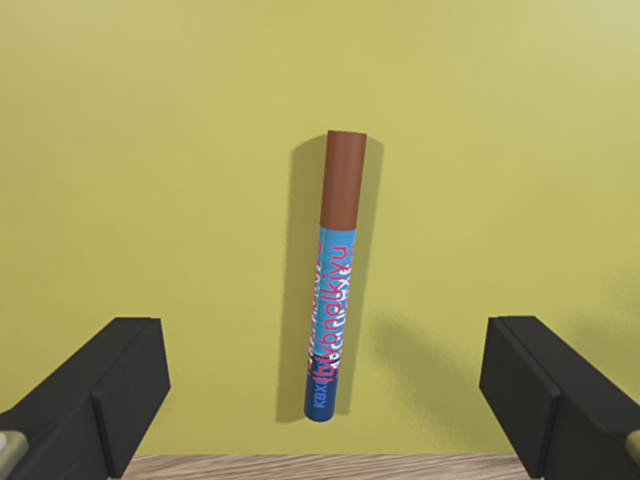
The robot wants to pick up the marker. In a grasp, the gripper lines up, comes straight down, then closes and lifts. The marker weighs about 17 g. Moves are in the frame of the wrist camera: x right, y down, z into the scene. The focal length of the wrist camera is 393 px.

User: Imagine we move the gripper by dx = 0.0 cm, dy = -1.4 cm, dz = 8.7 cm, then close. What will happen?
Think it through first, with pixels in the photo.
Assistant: Open fingertips: (239, 269) and (404, 268)
Their height above the table: 0.6 cm
Way in: clear.
The fingers overlap it by 1.0 cm from their tips.
Width at the pads: 1.6 cm
Once gripped, the pads press on it head-on.
Weight: about 17 g
Center of mass: (331, 287), 0.9 cm horizontally from the middle of where it's gripped
The pads can hold that.
Answer: It's held firmly, and lifts cleanly.
